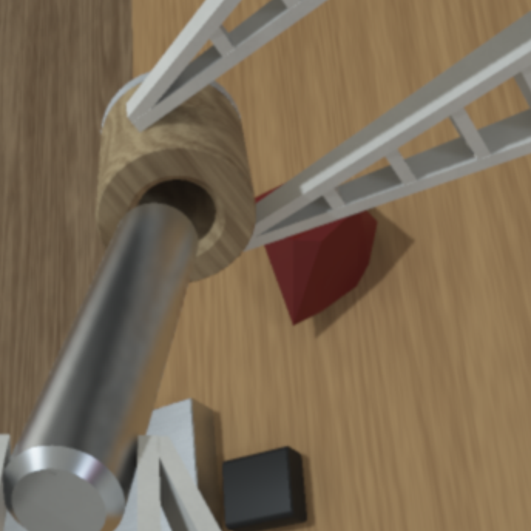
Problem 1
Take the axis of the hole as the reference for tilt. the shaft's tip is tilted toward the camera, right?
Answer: no
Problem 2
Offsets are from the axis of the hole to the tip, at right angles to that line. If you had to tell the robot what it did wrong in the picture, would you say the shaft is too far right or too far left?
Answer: I'd say it's too far left.
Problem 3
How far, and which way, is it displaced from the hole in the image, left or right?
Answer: 3.7 mm left
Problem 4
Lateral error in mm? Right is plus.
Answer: -3.7 mm
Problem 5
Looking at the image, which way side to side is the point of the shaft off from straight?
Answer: Right
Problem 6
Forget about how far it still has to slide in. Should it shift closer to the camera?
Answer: No
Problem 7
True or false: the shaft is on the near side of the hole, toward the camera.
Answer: True
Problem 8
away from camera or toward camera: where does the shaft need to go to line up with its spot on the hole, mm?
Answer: away from camera, 2.9 mm
